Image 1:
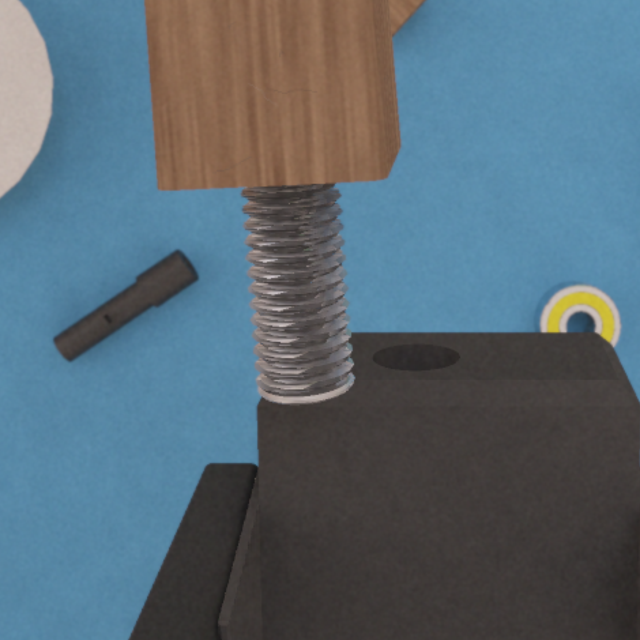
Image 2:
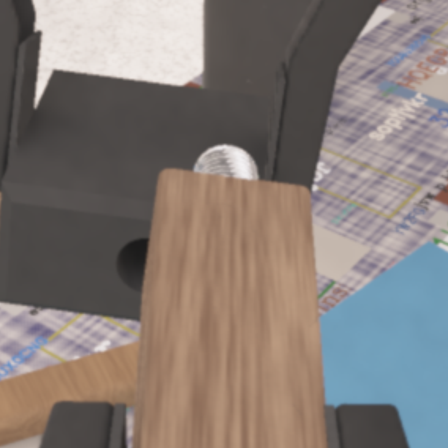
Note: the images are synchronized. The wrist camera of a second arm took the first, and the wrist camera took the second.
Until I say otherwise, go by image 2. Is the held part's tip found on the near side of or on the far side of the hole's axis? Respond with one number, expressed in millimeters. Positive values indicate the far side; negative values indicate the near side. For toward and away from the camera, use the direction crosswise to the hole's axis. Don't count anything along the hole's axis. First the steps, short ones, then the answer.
Image 2: leading end at (225, 173), hole at (147, 266)
Image 1: leading end at (306, 387), hole at (416, 356)
Let g be the gap along the axis, d the offset away from image 2's camera, and s the offset to the right in image 2
s ≈ 9.6 mm
In image 2 it looks -16.3 mm out along the axis: 0.53 g + 0.85 d - 0.04 s = -16.3
In image 1 it looks -3.0 mm out along the axis: 0.95 g + 0.3 d + 0.02 s = -3.0
Solving: g = 3.2 mm, d = -20.7 mm
Answer: -20.7

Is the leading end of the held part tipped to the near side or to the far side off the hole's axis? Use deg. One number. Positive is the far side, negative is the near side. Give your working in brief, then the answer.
If it were straight, the held part would be seen about 27° from end-on
It's seen about 26° from end-on
Its rear end leans 27 - 26 = 1° to the near side, so its leading end points to the far side
Answer: 1
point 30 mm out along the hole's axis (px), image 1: (415, 105)
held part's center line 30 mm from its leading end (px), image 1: (283, 92)
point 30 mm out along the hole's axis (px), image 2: (124, 375)
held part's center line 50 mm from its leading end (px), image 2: (224, 354)
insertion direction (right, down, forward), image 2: [0.08, -0.40, 0.91]
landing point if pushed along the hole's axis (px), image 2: (226, 163)
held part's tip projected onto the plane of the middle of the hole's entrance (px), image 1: (306, 418)
